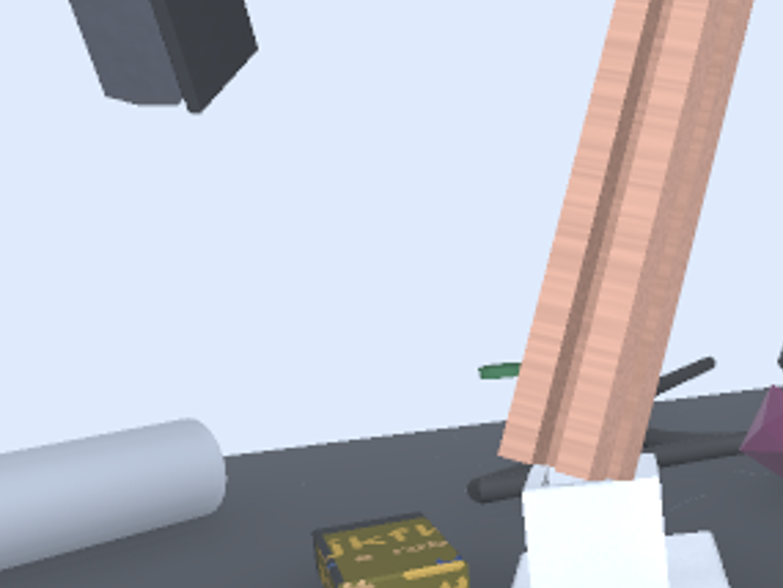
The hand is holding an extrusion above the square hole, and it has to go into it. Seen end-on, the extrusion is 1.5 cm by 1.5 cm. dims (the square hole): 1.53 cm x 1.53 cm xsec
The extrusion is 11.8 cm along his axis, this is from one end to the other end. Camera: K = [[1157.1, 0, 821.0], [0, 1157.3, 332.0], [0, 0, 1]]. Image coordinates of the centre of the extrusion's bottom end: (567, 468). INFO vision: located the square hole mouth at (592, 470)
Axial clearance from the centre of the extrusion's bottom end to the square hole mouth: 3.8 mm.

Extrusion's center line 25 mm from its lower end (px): (608, 306)
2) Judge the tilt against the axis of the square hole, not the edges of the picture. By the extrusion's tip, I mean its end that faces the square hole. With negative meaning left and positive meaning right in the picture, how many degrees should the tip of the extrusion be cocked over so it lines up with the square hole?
19°
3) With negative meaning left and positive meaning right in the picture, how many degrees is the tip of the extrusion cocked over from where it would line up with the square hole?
-19°
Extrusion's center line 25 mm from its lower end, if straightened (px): (552, 302)
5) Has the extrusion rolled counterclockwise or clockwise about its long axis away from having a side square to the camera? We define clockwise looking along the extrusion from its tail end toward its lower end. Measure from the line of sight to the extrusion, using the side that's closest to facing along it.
Clockwise
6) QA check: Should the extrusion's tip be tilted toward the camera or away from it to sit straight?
The tip should be tilted 5° away from the camera.
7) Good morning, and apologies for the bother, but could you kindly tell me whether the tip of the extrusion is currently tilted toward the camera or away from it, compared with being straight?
Toward
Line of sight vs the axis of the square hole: 79 degrees
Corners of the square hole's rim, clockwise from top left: (547, 466), (639, 457), (640, 475), (541, 485)
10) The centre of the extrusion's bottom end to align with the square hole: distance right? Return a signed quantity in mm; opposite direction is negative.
3.8
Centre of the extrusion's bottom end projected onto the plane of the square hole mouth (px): (569, 493)
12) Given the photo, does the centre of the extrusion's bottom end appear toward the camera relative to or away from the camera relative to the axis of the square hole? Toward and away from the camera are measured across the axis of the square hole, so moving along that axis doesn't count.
Toward
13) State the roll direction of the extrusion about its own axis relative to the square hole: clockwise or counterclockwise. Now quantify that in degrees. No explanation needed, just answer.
27 degrees clockwise
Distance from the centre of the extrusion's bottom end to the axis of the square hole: 15.5 mm
